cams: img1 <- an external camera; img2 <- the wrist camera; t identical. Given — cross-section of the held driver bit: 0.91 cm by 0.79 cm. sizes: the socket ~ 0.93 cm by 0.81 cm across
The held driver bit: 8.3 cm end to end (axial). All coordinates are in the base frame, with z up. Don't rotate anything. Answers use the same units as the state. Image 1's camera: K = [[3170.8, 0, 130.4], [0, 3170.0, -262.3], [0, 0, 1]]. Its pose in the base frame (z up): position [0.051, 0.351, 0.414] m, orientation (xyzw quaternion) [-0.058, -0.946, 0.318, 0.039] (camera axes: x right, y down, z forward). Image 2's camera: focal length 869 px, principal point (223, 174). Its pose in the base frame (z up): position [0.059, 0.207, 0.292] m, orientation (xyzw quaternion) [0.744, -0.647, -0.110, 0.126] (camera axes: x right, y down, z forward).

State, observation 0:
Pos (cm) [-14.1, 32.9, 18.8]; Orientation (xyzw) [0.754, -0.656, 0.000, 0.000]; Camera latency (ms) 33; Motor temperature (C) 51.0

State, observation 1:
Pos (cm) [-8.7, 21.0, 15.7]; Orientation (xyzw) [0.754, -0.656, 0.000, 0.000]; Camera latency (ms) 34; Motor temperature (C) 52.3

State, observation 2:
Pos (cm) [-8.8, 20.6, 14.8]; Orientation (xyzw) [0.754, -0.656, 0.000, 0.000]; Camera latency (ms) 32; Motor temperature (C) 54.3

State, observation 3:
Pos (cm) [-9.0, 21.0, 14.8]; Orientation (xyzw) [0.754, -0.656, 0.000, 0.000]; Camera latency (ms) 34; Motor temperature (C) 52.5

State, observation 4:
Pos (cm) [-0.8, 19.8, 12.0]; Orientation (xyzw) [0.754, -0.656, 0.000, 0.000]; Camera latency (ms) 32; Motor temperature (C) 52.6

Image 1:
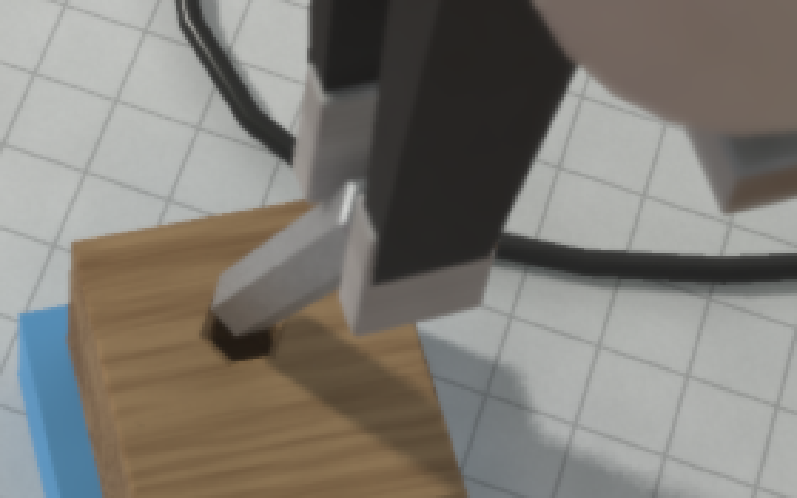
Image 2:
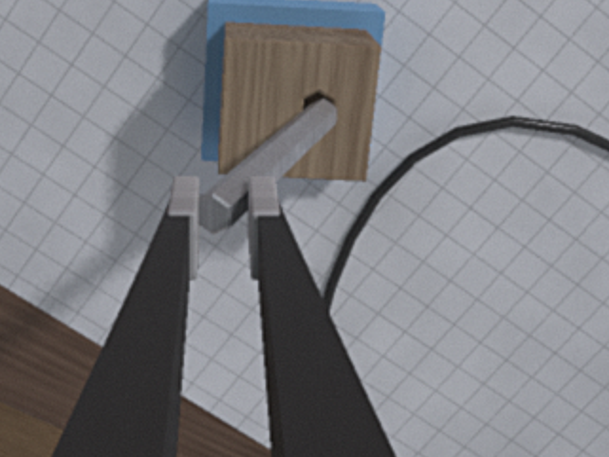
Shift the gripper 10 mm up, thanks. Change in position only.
[0.0, 0.0, 1.0]

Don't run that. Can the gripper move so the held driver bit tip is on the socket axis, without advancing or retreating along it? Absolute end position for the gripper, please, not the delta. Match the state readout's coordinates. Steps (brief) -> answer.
Now at [-0.8, 19.8, 12.0]
Move by [0.0, 0.1, 0.0]
x: -0.8 + 0.0 = -0.8
y: 19.8 + 0.1 = 19.9
z: 12.0 + 0.0 = 12.0
Answer: [-0.8, 19.9, 12.0]

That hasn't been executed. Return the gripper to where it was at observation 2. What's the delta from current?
[-8.0, 0.8, 2.8]

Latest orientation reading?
[0.754, -0.656, 0.000, 0.000]
